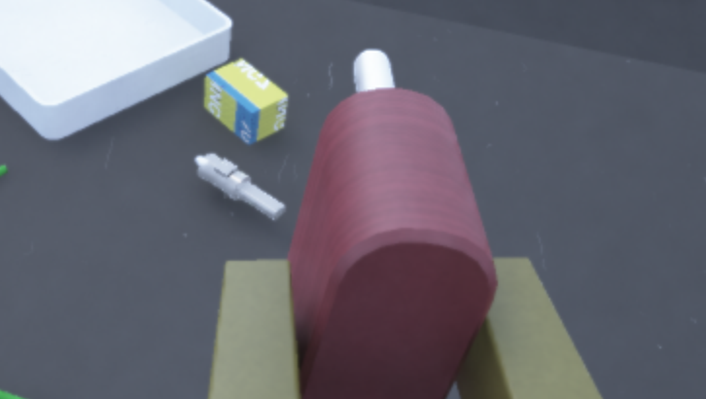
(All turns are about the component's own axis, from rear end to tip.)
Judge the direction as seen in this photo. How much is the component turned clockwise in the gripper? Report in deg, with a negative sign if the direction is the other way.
10
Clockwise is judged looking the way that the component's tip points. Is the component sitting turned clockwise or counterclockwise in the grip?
Clockwise
